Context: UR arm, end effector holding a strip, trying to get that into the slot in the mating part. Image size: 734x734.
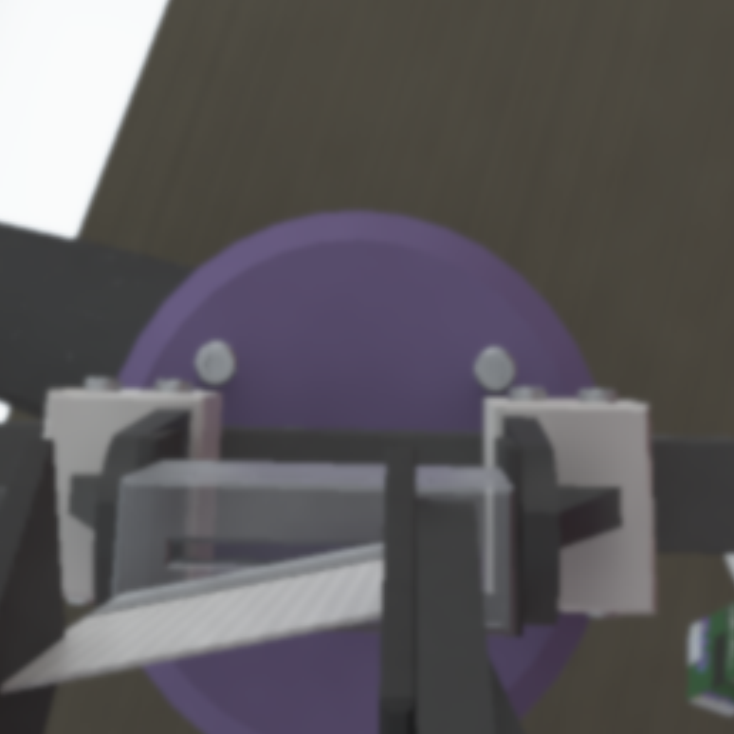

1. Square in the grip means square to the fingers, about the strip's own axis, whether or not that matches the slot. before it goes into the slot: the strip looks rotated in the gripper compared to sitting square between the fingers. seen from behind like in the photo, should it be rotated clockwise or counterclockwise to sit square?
clockwise
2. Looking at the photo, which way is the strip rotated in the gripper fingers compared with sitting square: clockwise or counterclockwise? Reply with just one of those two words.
counterclockwise
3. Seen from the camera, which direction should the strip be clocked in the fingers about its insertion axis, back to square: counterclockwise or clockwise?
clockwise
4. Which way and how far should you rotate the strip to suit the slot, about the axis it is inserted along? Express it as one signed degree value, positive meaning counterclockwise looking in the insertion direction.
-12°
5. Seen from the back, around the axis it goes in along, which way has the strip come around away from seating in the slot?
Counterclockwise
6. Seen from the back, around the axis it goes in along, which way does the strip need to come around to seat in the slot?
Clockwise
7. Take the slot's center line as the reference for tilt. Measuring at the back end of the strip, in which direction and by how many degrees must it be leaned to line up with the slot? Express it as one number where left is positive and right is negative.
-2°
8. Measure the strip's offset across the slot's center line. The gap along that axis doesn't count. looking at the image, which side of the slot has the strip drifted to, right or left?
left
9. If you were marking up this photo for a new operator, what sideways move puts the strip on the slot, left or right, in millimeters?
Right, 2.3 mm
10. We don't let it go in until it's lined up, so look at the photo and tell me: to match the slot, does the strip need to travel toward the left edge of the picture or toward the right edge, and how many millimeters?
Toward the right edge, 2.3 mm
